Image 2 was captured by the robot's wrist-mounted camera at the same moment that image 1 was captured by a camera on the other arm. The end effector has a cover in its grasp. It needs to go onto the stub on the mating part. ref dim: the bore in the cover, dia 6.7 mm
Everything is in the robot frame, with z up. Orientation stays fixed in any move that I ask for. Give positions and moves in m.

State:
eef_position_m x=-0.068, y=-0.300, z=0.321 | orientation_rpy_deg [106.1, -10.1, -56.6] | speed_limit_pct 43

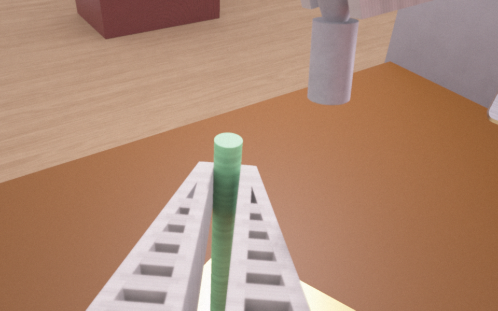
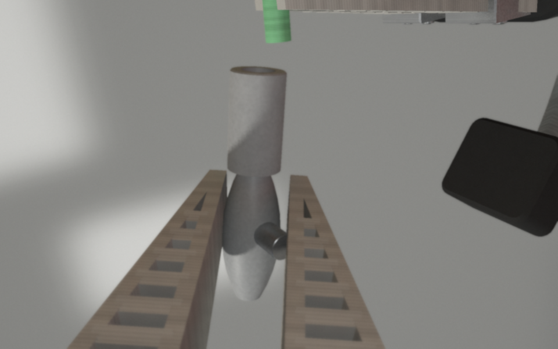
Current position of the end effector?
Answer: x=-0.068, y=-0.300, z=0.321

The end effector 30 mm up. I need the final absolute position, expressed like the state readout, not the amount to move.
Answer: x=-0.068, y=-0.300, z=0.351
